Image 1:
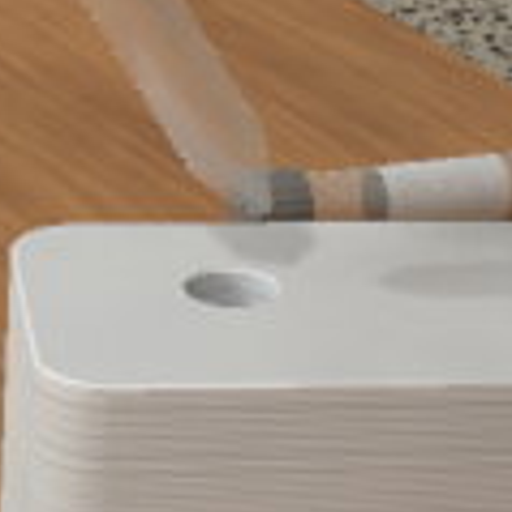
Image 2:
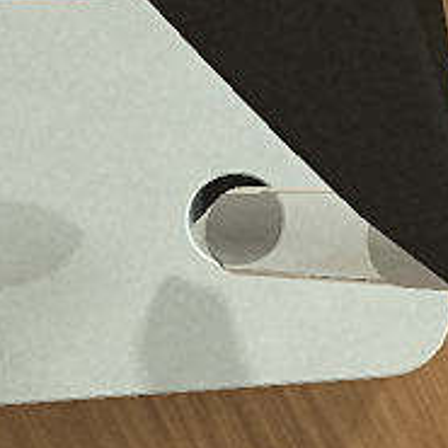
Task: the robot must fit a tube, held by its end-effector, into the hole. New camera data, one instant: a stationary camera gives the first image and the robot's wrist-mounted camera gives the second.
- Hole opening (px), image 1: (231, 287)
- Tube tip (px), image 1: (263, 208)
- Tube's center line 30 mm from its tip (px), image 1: (152, 32)
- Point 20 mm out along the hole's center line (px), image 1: (239, 149)
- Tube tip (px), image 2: (203, 229)
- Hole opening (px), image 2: (235, 220)
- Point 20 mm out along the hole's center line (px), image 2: (231, 230)
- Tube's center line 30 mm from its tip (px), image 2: (334, 235)
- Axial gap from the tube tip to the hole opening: 1.14 cm
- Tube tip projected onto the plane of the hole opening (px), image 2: (207, 223)
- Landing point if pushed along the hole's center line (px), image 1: (259, 286)

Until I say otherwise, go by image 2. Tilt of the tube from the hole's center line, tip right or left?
Left

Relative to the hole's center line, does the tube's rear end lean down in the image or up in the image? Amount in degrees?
Up, 1 deg

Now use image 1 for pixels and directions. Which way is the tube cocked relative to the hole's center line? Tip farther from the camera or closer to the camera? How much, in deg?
Farther, 6 deg
